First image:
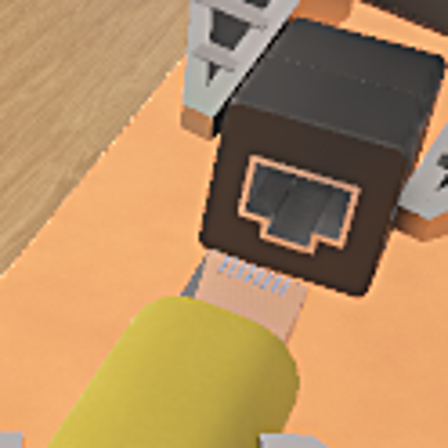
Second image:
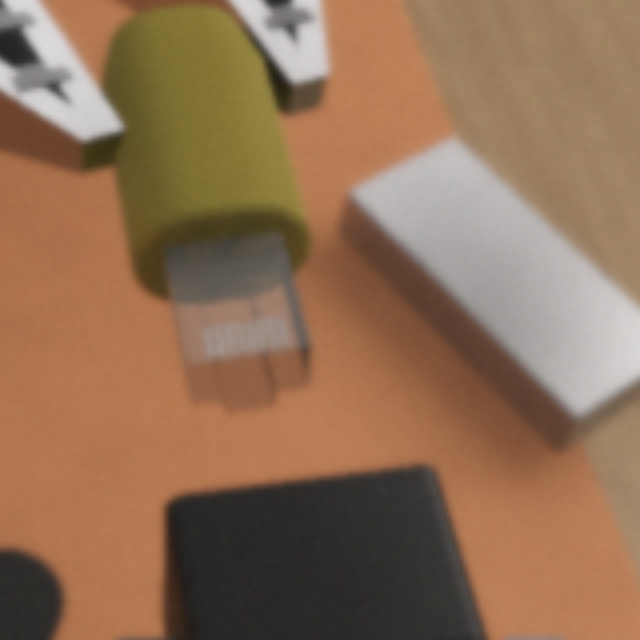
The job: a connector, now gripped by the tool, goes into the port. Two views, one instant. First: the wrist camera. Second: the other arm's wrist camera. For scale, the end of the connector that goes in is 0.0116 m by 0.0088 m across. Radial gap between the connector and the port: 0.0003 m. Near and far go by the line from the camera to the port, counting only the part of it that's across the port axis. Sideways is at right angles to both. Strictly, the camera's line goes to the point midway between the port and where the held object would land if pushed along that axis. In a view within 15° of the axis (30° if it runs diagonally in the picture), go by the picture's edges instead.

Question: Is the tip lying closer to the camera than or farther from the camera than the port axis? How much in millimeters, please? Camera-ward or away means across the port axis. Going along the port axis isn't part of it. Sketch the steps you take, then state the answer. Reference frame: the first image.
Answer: The first image: tip at (252, 289), port at (297, 201)
The second image: tip at (250, 377), port at (292, 546)
Let g be the gap along the axis, d the offset away from the first image's camera, and s the offset to the right in the first image
s ≈ 0.4 mm
In the first image it looks 11.0 mm out along the axis: 0.49 g + 0.87 d = 11.0
In the second image it looks 16.3 mm out along the axis: 0.87 g - 0.49 d - 0.01 s = 16.3
Solving: g = 19.6 mm, d = 1.6 mm
So: 1.6 mm farther
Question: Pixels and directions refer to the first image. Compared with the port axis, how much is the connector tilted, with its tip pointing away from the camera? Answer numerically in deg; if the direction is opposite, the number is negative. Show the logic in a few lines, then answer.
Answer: Tip at (252, 289)
20 mm back along its center line: (198, 387)
If it were straight, that would be at (198, 387)
The difference has a component of 0.0 px farther from the camera
At about 7.96 px/mm, that's 0.0 / 7.96 = 0.0 mm
Its back end leans asin(0.0 / 20) = 0° that way
So: 0
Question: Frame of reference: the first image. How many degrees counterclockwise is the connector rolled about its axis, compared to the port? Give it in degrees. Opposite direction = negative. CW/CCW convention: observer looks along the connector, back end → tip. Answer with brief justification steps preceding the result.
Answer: Across its tip, its midline runs from (203, 270) to (301, 309)
Matched to the port, that would run from (202, 273) to (302, 306)
So it's rolled about 4° clockwise
So: -4
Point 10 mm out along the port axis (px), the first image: (276, 238)
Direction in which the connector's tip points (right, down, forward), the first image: [0.39, -0.42, 0.81]
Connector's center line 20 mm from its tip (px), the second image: (215, 223)
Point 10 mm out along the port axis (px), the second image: (270, 451)
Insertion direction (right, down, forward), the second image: [0.19, 0.80, -0.57]
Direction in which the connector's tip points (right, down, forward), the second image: [0.19, 0.80, -0.57]
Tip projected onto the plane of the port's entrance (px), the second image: (291, 556)
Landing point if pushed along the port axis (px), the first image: (294, 212)
